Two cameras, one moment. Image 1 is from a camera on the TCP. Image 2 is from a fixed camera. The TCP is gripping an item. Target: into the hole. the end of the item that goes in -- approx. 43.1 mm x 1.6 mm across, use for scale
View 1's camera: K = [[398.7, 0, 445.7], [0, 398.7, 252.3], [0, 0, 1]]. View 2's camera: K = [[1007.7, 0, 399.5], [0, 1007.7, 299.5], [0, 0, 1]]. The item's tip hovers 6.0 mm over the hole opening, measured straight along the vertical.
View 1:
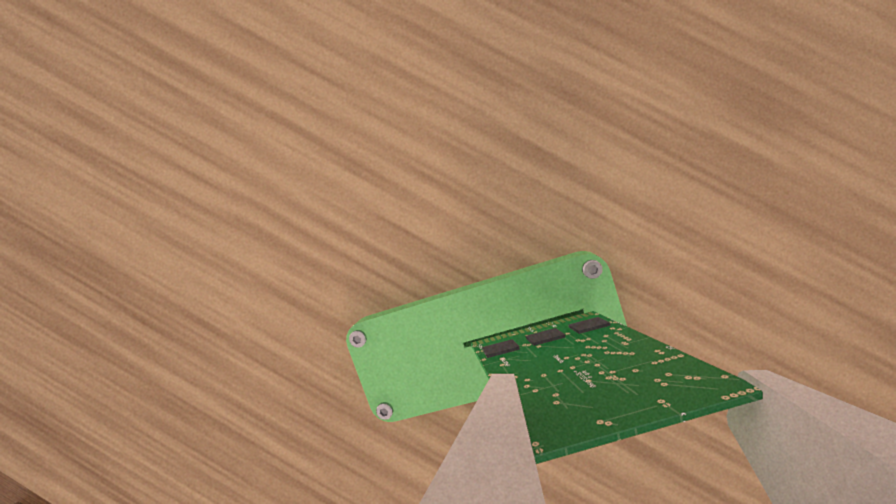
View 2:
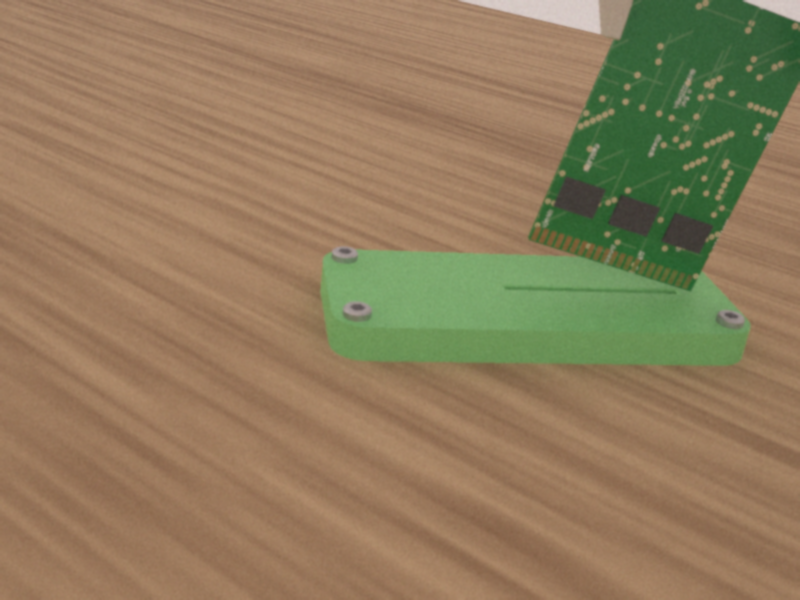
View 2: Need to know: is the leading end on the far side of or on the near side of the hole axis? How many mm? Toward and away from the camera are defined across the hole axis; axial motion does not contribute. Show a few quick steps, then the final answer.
View 2: leading end at [610, 265], hole at [591, 289]
View 1: leading end at [533, 328], hole at [522, 329]
Let g be the gap along the axis, d the offset away from view 2's camera, and s the offset to the right in view 2
s ≈ 3.1 mm
In view 2 it looks 6.5 mm out along the axis: 0.91 g + 0.41 d = 6.5
In view 1 it looks 0.2 mm out along the axis: 0.33 g - 0.92 d + 0.23 s = 0.2
Solving: g = 5.9 mm, d = 2.7 mm
So: 2.7 mm to the far side

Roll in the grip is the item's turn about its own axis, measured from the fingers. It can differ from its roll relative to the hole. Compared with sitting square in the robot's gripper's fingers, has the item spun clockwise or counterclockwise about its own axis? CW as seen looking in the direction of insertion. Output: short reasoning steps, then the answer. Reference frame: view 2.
Across its leading end, its midline runs from [528, 239] to [688, 290]
Square in the fingers, that would run from [527, 233] to [692, 296]
So it's rolled about 11° counterclockwise
So: Counterclockwise

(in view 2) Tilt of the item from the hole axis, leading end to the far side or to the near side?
Near side

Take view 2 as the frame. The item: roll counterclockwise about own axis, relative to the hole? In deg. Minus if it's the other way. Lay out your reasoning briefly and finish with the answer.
Across its leading end, its midline runs from [528, 239] to [688, 290]
Matched to the hole, that would run from [530, 242] to [685, 286]
So it's rolled about 6° clockwise
So: -6

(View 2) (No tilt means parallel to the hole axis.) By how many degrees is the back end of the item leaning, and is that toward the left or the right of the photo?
13°, toward the right.

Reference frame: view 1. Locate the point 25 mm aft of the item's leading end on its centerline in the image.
[561, 352]

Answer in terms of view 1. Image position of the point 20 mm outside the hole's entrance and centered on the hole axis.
[525, 351]

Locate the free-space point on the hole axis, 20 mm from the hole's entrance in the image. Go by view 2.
[607, 212]

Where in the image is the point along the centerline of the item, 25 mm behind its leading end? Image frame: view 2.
[654, 171]

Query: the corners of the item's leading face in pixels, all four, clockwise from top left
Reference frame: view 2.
[528, 238], [687, 289], [689, 291], [529, 240]

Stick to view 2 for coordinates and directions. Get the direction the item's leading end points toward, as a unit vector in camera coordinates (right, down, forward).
[-0.33, 0.86, 0.39]

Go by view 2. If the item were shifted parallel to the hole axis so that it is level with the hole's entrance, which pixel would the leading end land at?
[605, 287]

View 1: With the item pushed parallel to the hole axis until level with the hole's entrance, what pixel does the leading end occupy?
[531, 323]

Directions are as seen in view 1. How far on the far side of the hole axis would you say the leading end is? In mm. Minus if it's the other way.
-1.7

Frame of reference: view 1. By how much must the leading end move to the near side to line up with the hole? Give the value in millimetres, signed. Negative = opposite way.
-1.7

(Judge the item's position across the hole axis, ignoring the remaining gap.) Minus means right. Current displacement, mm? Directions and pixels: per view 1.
-3.7 mm
